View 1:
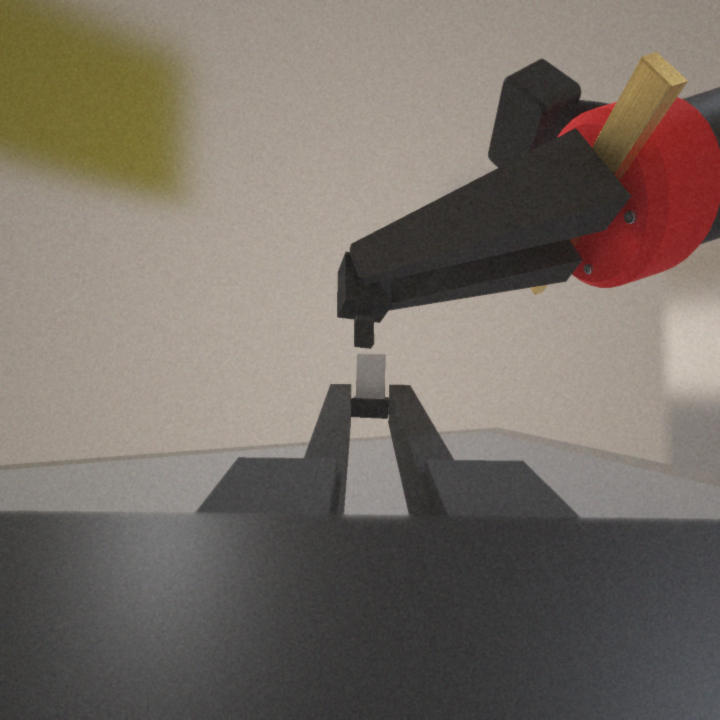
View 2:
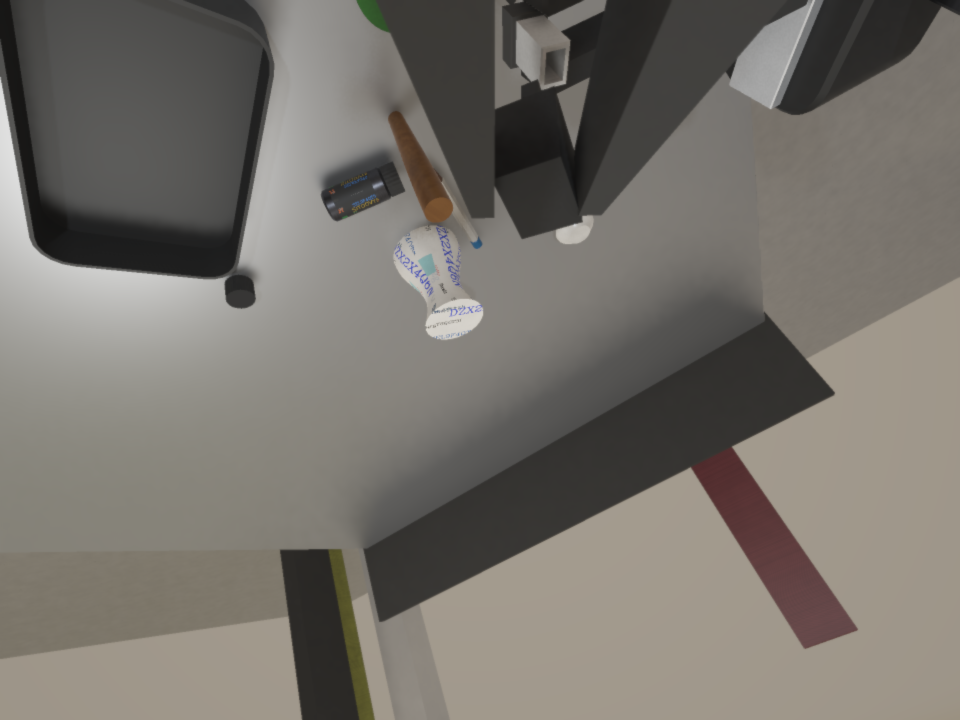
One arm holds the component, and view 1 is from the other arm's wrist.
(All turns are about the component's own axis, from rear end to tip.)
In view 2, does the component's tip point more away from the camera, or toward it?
away
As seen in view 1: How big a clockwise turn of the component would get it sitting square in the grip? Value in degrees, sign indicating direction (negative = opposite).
-22
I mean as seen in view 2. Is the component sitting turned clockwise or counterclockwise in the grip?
counterclockwise
